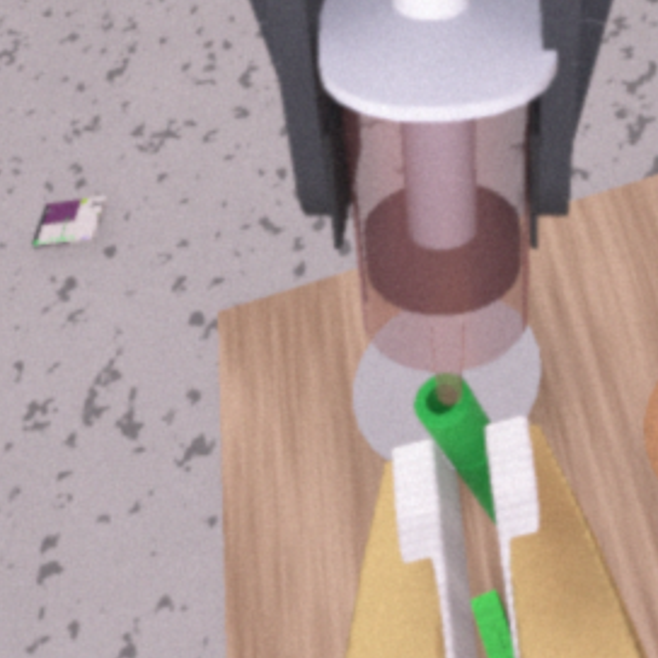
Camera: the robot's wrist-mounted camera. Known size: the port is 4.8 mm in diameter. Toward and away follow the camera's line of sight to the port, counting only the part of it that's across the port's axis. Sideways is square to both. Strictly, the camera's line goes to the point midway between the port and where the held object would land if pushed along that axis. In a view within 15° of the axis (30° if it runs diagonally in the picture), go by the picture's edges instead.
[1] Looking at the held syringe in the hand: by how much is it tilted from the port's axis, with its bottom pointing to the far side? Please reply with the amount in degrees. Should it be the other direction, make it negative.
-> -8
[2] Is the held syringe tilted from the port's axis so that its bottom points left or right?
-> left
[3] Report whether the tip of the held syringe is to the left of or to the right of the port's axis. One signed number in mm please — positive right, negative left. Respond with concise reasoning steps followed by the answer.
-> Bottom at (449, 395), port at (441, 399)
Gap along the axis ≈ 0.8 mm
Pushed straight in, it lands at (451, 397)
Its miss has a component of 8.9 px right
Scale that way ≈ 7.13 px/mm
Offset = 8.9 / 7.13 = 1.2 mm
=> 1.2
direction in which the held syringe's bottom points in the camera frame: [0.00, 0.83, 0.56]
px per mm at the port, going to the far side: 6.1
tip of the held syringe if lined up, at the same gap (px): (440, 396)
